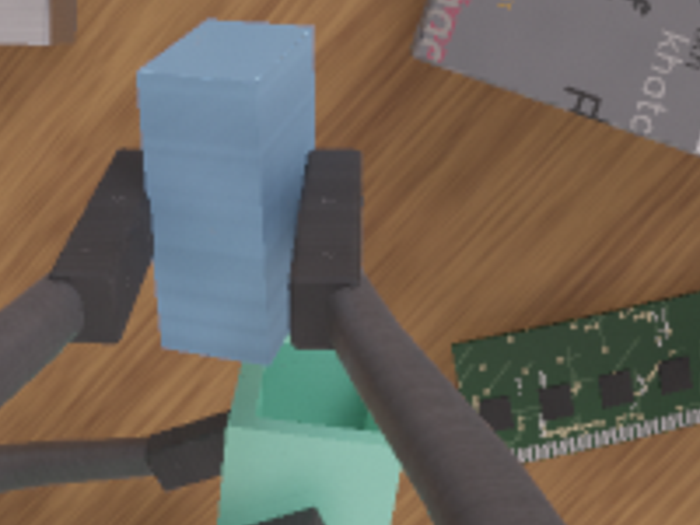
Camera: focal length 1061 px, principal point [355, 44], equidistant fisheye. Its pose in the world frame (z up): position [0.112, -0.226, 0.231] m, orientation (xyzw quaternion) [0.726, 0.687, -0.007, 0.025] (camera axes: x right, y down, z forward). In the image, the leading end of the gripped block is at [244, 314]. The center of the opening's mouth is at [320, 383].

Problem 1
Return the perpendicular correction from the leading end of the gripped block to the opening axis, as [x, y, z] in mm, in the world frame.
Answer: [1.1, 11.5, -8.5]
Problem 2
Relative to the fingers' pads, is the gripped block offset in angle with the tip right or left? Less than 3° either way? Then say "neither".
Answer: neither
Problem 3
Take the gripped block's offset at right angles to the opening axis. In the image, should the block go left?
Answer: No
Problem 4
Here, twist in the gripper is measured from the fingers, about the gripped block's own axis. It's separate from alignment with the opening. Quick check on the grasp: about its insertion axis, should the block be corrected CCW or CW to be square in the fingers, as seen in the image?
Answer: CCW
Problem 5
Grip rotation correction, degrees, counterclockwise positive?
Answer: +14°
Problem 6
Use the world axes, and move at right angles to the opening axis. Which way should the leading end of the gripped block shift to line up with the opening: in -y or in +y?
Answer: +y
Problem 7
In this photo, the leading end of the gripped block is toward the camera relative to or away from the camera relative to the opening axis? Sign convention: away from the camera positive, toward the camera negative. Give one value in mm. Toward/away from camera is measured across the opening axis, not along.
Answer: -8
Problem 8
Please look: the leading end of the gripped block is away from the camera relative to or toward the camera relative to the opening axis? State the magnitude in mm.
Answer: 8 mm toward
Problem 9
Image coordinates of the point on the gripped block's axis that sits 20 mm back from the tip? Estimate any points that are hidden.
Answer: [236, 183]
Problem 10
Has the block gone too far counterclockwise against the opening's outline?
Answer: No
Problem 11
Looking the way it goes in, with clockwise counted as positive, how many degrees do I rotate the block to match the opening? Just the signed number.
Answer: -14
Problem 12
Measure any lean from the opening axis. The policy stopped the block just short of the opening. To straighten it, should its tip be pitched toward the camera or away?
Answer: Its tip should be pitched toward the camera.
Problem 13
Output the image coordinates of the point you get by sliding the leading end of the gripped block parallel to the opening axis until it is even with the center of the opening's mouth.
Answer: [235, 398]
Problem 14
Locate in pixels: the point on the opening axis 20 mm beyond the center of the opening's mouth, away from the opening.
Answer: [337, 261]
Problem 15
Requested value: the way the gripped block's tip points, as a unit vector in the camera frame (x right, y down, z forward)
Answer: [0.01, 0.95, 0.30]
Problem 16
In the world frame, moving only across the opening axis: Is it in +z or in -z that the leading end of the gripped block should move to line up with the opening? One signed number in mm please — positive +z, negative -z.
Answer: -9
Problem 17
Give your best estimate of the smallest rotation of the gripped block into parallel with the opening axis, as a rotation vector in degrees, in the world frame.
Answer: [-3, -8, -7]
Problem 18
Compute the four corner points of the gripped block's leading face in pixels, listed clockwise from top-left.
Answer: [222, 268], [318, 281], [269, 366], [162, 348]
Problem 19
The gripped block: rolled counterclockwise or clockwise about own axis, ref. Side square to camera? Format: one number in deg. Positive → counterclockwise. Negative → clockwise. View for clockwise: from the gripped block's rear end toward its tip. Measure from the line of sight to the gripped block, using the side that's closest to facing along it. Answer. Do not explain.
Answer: -22
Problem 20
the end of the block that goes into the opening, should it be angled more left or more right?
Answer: left
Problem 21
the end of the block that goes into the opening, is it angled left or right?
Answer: right
